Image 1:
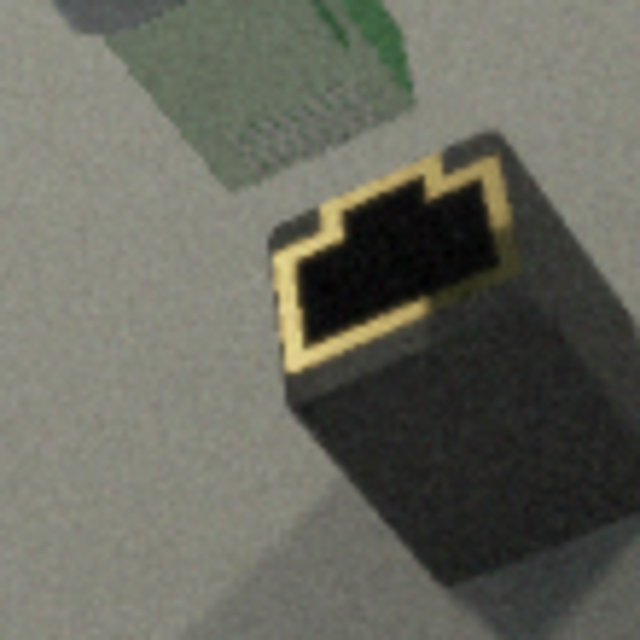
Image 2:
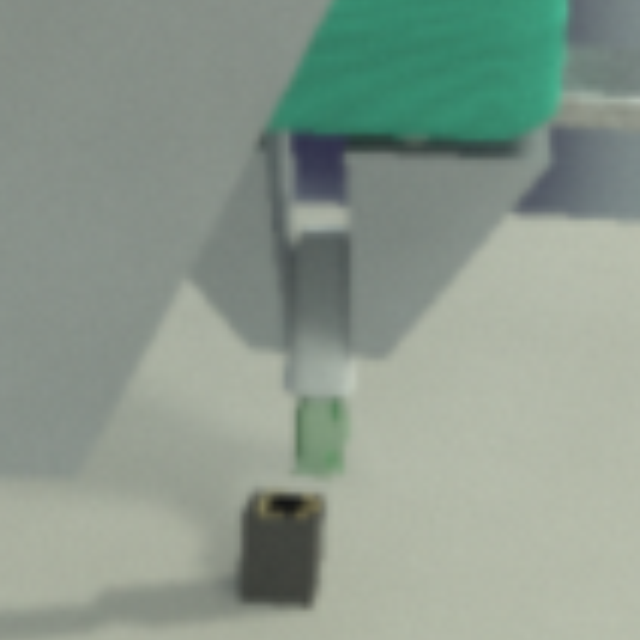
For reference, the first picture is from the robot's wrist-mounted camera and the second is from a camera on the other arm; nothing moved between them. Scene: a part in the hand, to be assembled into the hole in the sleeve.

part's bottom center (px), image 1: (318, 115)
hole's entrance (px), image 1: (393, 263)
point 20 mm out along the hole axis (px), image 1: (210, 28)
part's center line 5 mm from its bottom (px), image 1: (274, 57)
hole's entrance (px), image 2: (285, 503)
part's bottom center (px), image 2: (314, 468)
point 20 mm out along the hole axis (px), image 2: (290, 401)
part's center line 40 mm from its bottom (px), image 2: (324, 256)
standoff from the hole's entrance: 7.5 mm
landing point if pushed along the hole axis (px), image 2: (312, 506)
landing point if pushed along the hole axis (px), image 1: (382, 198)
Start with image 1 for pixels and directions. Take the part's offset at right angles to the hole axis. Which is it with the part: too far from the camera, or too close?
Too far from the camera, 5.0 mm.
